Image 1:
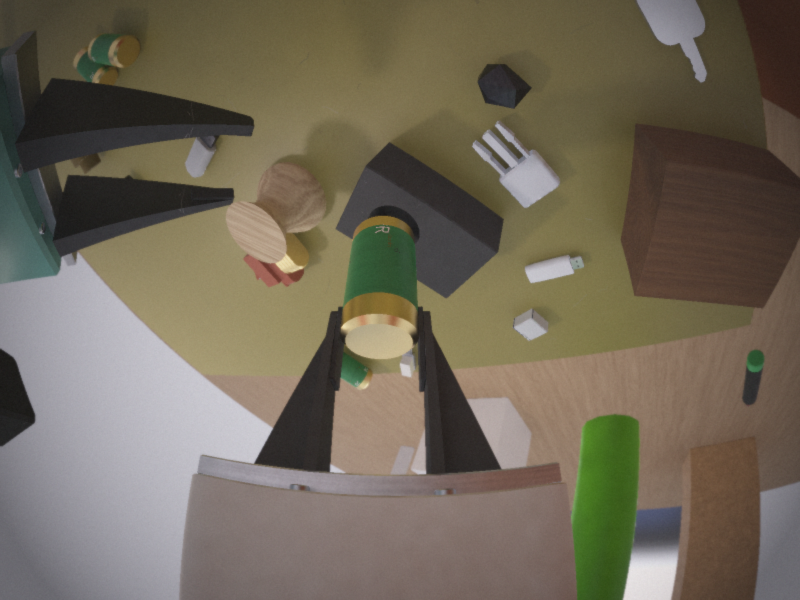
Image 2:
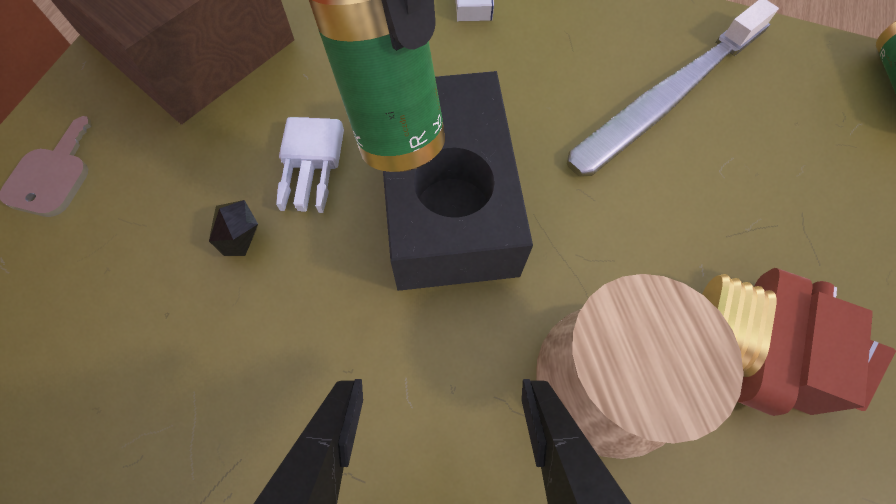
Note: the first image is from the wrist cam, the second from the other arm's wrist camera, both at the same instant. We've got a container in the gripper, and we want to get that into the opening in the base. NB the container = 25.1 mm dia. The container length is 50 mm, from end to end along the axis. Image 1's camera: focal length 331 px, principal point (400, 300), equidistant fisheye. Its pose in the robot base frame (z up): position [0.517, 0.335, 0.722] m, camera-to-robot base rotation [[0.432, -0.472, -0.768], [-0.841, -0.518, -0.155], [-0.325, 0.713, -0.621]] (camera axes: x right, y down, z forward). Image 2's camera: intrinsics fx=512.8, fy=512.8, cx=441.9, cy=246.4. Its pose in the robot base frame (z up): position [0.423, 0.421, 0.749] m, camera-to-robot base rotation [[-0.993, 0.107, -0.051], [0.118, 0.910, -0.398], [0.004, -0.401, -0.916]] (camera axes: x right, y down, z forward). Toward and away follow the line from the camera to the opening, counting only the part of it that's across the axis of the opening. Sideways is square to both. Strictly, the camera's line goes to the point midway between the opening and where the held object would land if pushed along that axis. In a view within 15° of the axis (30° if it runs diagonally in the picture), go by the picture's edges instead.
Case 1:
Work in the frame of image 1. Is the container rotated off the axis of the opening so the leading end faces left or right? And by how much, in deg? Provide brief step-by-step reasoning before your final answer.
Leading end at (383, 237)
30 mm back along its center line: (381, 293)
If it were straight, that would be at (353, 288)
The difference has a component of 26.6 px right
At about 2.86 px/mm, that's 26.6 / 2.86 = 9.3 mm
Its rear end leans asin(9.3 / 30) = 18° that way, so its leading end points left
Answer: Left, 18 degrees

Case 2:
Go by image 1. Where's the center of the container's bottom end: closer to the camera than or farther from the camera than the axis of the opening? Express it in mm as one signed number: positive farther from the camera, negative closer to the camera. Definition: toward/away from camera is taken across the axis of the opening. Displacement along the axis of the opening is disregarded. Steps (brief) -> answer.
Image 1: leading end at (383, 237), opening at (393, 229)
Image 2: leading end at (404, 148), opening at (454, 181)
Let g be the gap along the axis, d the offset away from image 1's camera, and s the offset to the right in image 1
s ≈ -1.5 mm
In image 1 it looks 4.8 mm out along the axis: 0.66 g + 0.75 d + 0.01 s = 4.8
In image 2 it looks -15.1 mm across the axis (right is positive): 0.98 d - 0.2 s = -15.1
Solving: g = 25.2 mm, d = -15.7 mm
Answer: -15.7
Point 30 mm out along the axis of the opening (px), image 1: (369, 268)
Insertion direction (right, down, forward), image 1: [0.33, -0.71, 0.62]
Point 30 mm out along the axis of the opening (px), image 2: (456, 127)
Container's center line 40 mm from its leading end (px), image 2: (369, 13)
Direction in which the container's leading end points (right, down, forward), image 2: [0.15, 0.65, 0.75]
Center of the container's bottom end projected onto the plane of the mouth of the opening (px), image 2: (408, 191)
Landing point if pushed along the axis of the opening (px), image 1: (403, 206)

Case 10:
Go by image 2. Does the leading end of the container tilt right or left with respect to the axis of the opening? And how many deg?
Right, 8 degrees

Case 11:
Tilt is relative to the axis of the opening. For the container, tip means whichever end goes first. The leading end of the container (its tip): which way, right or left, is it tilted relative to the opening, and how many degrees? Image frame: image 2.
Right, 8°
